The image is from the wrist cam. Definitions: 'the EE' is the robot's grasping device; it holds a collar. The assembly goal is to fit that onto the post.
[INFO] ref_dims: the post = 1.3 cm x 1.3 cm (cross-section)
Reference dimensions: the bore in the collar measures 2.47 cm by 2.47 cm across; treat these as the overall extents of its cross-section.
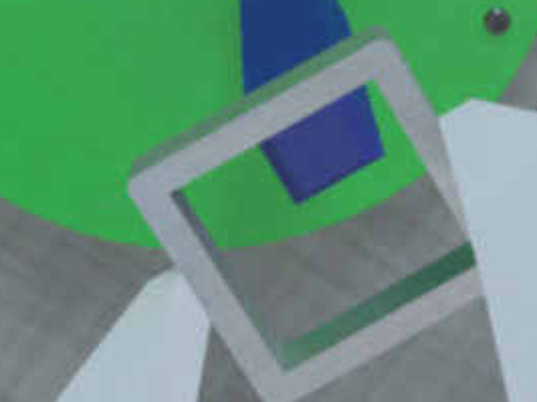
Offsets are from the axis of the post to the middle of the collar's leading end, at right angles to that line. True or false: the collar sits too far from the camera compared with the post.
False
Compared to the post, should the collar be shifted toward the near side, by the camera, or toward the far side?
Toward the far side, 1 mm.
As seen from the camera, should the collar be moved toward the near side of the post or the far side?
far
